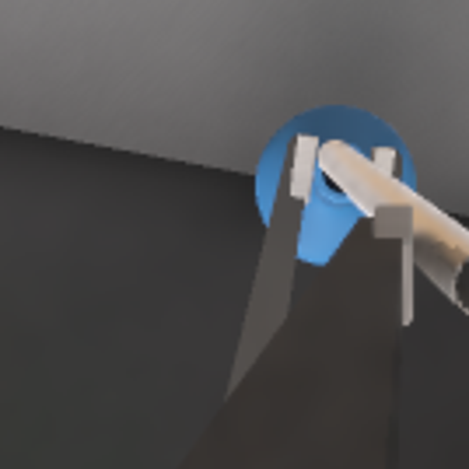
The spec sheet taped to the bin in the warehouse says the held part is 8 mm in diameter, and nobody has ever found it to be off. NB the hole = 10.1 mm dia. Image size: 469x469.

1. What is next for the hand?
Tilt the held part's back end 5° left and 10° up in the image, pivoting on its tip. Move the held part 3 mm right and 2 mm down in the image. Then slide it straight in.
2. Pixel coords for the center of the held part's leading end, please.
[335, 157]
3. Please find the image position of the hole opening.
[343, 172]
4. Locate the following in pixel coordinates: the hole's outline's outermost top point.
[343, 151]
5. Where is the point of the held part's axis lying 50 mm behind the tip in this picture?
[366, 184]
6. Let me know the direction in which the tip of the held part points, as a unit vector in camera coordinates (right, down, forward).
[-0.20, -0.10, 0.97]
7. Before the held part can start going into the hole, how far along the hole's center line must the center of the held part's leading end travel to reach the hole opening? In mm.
Hard to tell when looking along the axis: about 14 to 47 mm. A look from the side would settle it.
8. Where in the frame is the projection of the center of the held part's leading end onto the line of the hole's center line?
[347, 166]
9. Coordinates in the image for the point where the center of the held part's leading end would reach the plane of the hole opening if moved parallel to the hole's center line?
[332, 164]
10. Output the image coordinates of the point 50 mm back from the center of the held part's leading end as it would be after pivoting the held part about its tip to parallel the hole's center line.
[345, 135]
